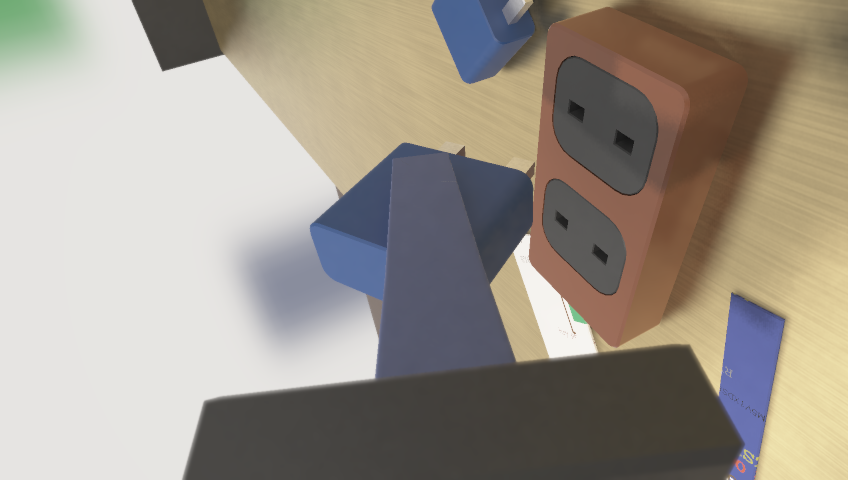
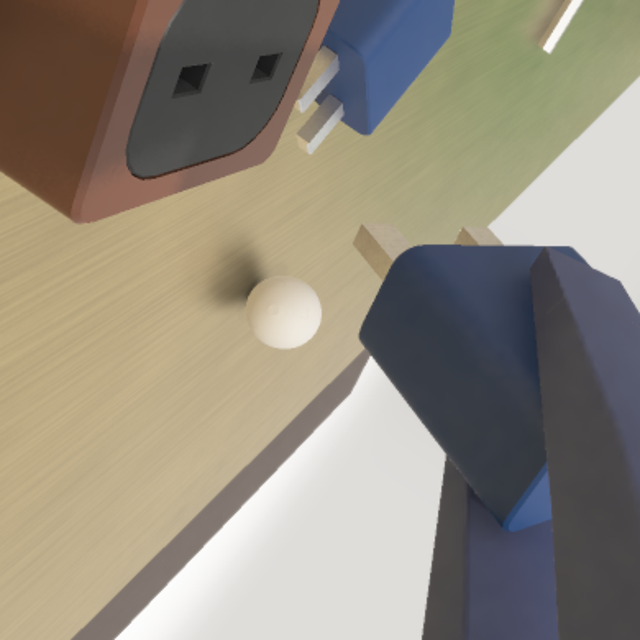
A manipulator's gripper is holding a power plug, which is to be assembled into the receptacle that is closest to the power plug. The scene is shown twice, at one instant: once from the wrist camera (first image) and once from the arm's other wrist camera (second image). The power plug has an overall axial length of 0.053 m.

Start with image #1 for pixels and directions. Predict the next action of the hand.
Tilt the power plug's tail end 19° toward the top of the picture and 23° to the far side, pivoting on its tip. Twist it 3° clockwise, as seen from its tail end. Shift the power plug 3.5 mm toward the bottom of the picture and 2.2 mm to the far side. Then guide it straight in.
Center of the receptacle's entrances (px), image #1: (598, 126)
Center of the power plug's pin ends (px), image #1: (489, 156)
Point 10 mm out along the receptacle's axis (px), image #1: (573, 136)
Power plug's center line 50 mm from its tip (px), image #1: (389, 266)
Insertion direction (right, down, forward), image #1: [0.88, -0.37, 0.29]
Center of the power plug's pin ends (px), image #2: (422, 233)
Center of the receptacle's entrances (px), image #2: (231, 73)
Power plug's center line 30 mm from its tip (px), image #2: (527, 354)
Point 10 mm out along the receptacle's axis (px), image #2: (282, 109)
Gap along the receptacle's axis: 40.0 mm
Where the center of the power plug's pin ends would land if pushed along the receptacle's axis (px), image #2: (225, 95)
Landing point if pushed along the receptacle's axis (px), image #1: (599, 114)

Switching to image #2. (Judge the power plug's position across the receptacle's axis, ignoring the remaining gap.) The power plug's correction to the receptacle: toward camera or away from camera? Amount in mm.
Toward camera, 2.2 mm.
